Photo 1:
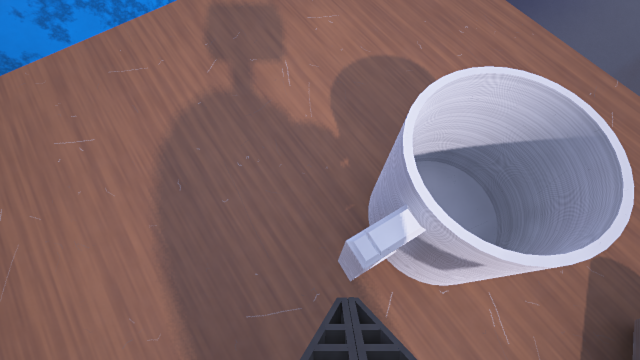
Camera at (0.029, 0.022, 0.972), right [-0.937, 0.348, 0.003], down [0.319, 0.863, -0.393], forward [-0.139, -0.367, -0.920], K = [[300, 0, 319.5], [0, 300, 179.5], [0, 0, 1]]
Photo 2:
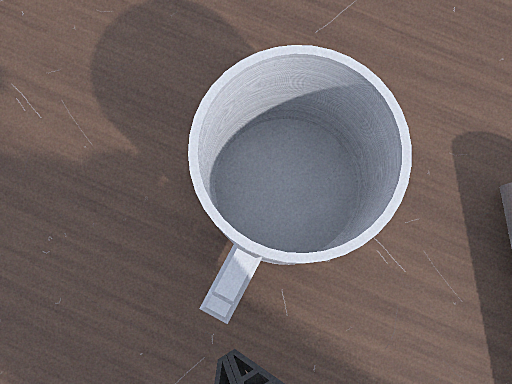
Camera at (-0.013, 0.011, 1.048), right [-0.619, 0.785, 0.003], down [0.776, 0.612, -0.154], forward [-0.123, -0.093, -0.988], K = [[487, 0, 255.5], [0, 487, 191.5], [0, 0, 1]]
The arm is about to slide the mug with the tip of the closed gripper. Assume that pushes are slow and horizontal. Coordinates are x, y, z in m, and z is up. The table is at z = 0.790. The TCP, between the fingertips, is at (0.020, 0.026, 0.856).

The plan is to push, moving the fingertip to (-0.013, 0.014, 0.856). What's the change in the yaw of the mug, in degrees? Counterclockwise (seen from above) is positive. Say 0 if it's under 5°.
0

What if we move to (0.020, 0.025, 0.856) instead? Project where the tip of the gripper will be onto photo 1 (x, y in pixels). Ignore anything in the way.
(346, 309)

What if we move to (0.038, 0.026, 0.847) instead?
(299, 328)
